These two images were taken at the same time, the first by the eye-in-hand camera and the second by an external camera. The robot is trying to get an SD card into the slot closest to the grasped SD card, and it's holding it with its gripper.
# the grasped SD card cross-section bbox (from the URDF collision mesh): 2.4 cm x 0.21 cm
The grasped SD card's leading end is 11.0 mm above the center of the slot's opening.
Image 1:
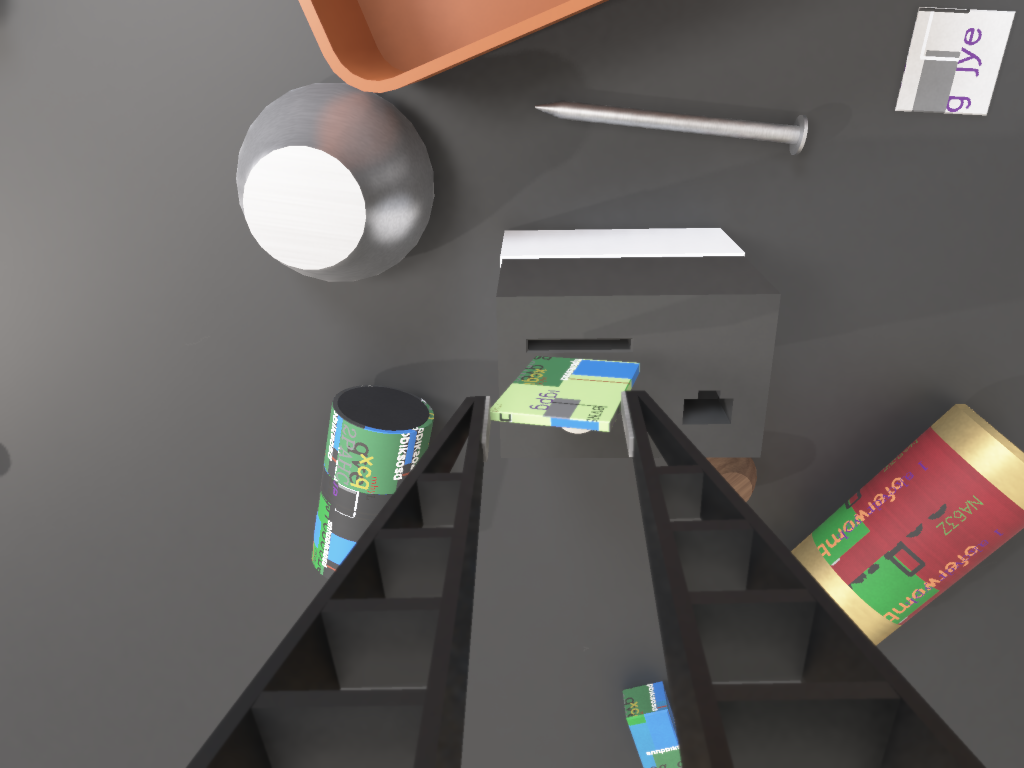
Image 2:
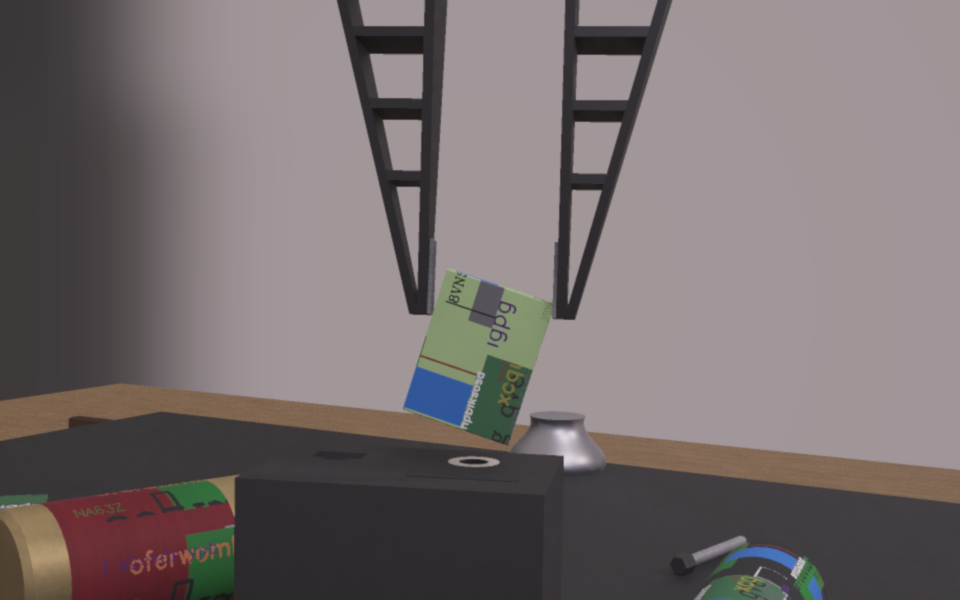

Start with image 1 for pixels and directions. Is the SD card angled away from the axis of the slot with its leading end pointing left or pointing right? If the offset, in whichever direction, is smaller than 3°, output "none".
right
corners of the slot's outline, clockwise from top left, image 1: (528, 340), (631, 339), (630, 350), (528, 351)
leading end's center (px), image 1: (587, 363)
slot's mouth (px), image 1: (579, 345)
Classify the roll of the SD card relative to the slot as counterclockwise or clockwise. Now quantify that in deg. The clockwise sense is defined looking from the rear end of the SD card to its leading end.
2.0° counterclockwise
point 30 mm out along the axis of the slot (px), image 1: (586, 398)
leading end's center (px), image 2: (455, 426)
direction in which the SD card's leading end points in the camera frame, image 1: [0.32, -0.37, 0.87]
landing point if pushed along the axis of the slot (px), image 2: (454, 477)
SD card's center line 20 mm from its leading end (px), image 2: (483, 339)
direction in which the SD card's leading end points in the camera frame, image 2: [-0.30, 0.94, 0.13]
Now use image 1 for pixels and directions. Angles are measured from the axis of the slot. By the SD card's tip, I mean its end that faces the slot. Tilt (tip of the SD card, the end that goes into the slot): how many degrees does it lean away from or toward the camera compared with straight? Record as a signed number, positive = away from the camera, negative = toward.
4.0°
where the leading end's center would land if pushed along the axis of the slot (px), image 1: (584, 346)
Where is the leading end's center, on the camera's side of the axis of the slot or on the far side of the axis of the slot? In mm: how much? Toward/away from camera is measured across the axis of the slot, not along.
0.3 mm to the far side
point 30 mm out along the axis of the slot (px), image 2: (462, 338)
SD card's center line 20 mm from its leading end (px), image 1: (564, 397)
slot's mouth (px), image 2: (459, 477)
